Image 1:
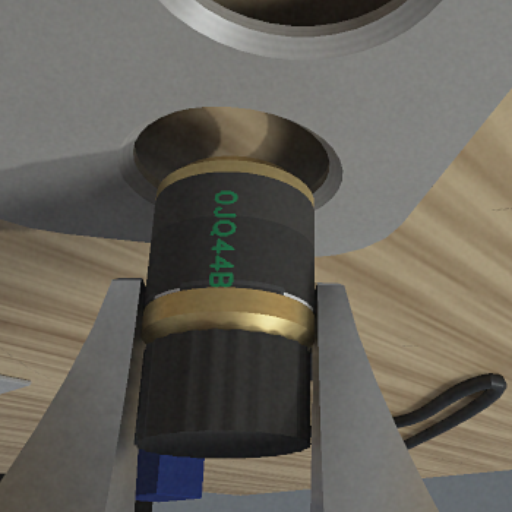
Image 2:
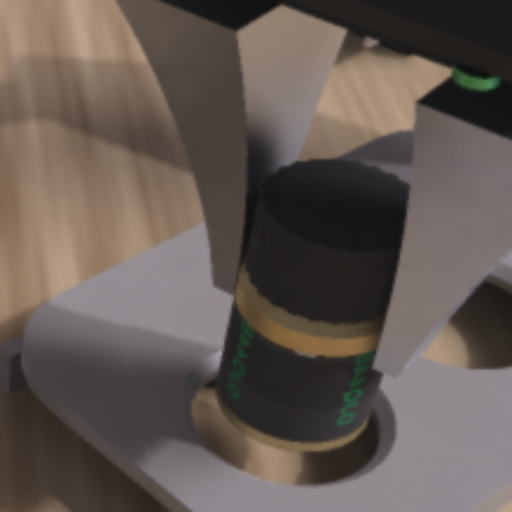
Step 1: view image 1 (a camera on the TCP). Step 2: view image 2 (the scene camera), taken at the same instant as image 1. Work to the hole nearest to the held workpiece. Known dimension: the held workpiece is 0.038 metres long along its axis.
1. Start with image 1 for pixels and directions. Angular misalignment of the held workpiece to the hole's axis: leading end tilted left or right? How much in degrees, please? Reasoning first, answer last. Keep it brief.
Leading end at (237, 191)
30 mm back along its center line: (227, 387)
If it were straight, that would be at (225, 387)
The difference has a component of 1.8 px right
At about 7.63 px/mm, that's 1.8 / 7.63 = 0.2 mm
Its back end leans asin(0.2 / 30) = 0° that way
So: 0 degrees

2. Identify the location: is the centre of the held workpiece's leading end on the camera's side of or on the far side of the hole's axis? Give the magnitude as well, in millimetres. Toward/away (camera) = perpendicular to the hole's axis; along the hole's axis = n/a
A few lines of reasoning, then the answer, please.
Image 1: leading end at (237, 191), hole at (232, 175)
Image 2: leading end at (289, 407), hole at (287, 410)
Let g be the gap along the axis, d the offset away from image 1's camera, and s the offset to the right in image 1
s ≈ 0.8 mm
In image 1 it looks 2.4 mm out along the axis: 0.85 g + 0.52 d = 2.4
In image 2 it looks 0.5 mm out along the axis: 0.75 g - 0.59 d - 0.29 s = 0.5
Solving: g = 2.0 mm, d = 1.3 mm
So: far side, 1.3 mm
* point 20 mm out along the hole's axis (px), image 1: (224, 298)
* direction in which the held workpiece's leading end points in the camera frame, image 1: [-0.02, -0.90, 0.43]
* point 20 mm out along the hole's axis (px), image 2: (313, 310)
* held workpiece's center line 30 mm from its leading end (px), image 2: (331, 249)
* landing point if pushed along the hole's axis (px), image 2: (286, 417)
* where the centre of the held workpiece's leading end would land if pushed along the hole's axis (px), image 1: (237, 180)
